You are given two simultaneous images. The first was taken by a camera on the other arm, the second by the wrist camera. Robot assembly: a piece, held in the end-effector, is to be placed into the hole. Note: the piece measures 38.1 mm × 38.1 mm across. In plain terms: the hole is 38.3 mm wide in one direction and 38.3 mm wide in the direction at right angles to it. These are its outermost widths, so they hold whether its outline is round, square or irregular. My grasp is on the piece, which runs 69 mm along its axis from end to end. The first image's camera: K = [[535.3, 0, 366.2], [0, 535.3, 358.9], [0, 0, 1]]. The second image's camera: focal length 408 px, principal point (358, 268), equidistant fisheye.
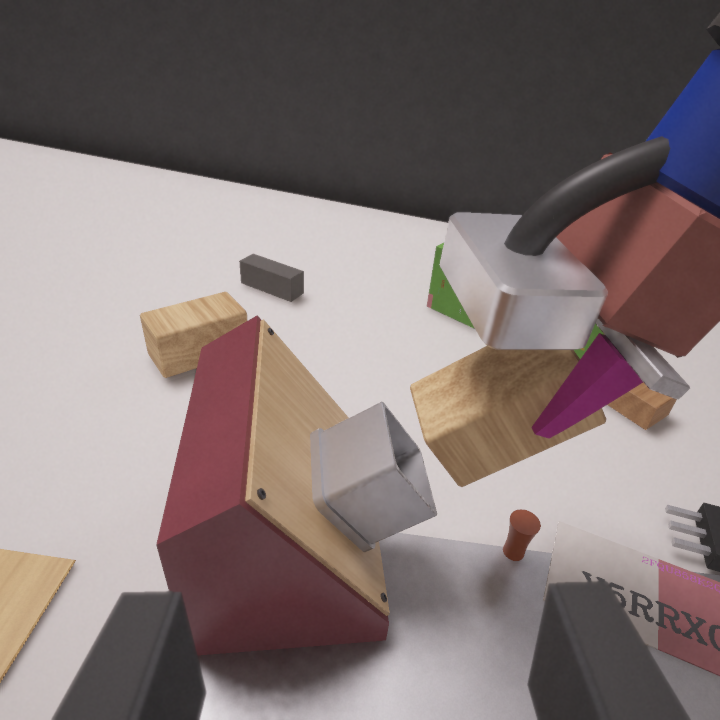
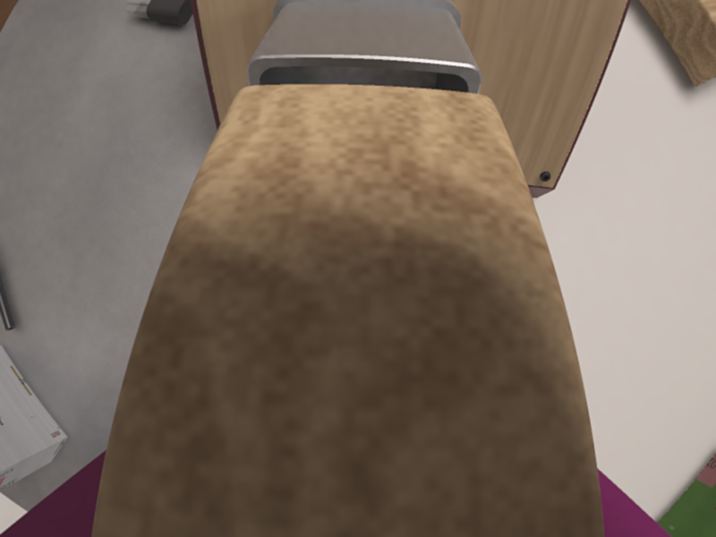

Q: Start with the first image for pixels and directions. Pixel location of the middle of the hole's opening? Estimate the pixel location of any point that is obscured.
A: (409, 457)
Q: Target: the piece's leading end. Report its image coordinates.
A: (433, 436)
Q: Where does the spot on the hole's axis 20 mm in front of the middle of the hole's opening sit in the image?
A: (448, 438)
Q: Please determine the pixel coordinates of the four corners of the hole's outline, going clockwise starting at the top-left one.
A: (384, 404), (419, 450), (435, 511), (396, 465)
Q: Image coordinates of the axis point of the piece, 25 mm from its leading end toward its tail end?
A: (484, 411)
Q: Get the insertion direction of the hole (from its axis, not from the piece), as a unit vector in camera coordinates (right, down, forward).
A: [-0.86, 0.46, 0.22]
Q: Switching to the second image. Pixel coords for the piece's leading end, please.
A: (362, 182)
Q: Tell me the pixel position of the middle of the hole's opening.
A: (361, 151)
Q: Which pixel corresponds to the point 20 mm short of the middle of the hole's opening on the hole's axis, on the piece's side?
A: (358, 223)
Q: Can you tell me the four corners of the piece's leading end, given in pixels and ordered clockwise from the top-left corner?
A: (241, 89), (489, 98), (447, 252), (272, 245)
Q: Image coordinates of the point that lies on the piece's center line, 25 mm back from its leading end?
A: (357, 311)
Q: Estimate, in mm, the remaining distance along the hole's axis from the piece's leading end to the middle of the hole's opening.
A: 15 mm
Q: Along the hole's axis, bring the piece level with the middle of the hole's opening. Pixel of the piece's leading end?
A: (364, 131)
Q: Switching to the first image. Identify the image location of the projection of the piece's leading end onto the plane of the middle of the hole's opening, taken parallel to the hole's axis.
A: (404, 450)
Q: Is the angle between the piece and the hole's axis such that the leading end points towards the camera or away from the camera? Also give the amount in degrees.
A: 0.0 degrees
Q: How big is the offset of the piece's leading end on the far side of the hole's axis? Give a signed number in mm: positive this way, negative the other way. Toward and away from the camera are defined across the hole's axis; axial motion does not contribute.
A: -3
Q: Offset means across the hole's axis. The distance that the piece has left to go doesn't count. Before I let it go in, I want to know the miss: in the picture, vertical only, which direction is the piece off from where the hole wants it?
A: Up
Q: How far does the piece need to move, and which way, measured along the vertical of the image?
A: 4 mm toward the bottom
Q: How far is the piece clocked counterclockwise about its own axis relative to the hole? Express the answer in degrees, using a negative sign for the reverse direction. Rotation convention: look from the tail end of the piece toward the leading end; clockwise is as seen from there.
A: 0.4
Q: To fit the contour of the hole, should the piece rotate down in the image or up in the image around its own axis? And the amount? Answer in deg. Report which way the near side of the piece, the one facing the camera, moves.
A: 0.4 degrees up
